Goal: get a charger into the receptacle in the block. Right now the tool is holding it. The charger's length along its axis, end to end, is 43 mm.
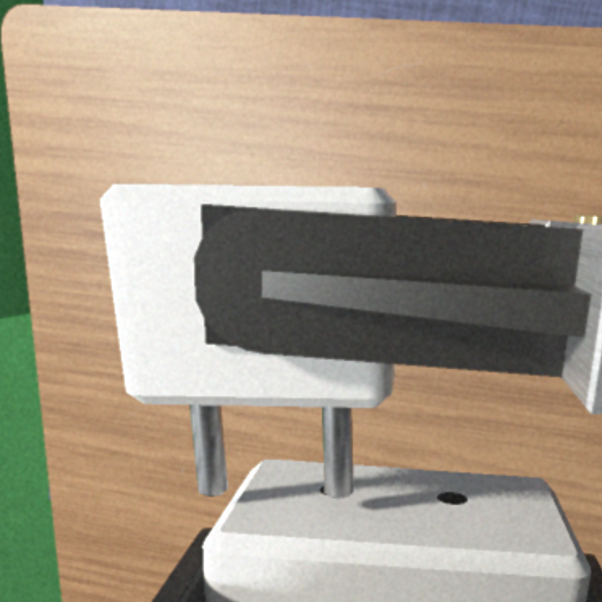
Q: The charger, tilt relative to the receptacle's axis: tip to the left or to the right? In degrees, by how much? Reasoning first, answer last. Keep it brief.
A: Tip at [276, 493]
30 mm back along its center line: [264, 291]
If it were straight, that would be at [277, 291]
The difference has a component of 12.7 px to the left
At about 7.47 px/mm, that's 12.7 / 7.47 = 1.7 mm
Its back end leans asin(1.7 / 30) = 3° that way, so its tip points to the right
Answer: Right, 3°
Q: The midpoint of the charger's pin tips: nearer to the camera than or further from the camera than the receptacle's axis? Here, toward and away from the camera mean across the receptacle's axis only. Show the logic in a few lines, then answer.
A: Tip at [276, 493], receptacle at [393, 494]
Gap along the axis ≈ 1.9 mm
Pushed straight in, it lands at [276, 504]
Its miss has a component of 13.0 px nearer to the camera
Scale that way ≈ 2.67 px/mm
Offset = 13.0 / 2.67 = 4.9 mm
Answer: Nearer
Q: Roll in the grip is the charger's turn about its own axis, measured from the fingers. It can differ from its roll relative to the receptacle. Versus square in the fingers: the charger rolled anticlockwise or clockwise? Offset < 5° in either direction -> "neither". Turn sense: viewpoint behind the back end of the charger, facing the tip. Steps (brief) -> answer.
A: Across its tip, its midline runs from [199, 491] to [353, 494]
Square in the fingers, that would run from [199, 491] to [353, 494]
So it's rolled about 0°
Answer: neither
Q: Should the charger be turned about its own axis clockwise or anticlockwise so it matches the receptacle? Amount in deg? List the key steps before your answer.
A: Across its tip, its midline runs from [199, 491] to [353, 494]
Matched to the receptacle, that would run from [199, 491] to [353, 494]
So it's rolled about 0°
Answer: 0°
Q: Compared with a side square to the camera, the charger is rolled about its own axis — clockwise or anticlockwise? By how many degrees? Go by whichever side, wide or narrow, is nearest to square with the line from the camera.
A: Clockwise, 13°
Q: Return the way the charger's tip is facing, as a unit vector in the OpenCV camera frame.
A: [-0.01, 0.94, 0.33]
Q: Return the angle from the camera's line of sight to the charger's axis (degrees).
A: 66°
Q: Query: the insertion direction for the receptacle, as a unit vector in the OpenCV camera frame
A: [-0.07, 0.95, 0.32]
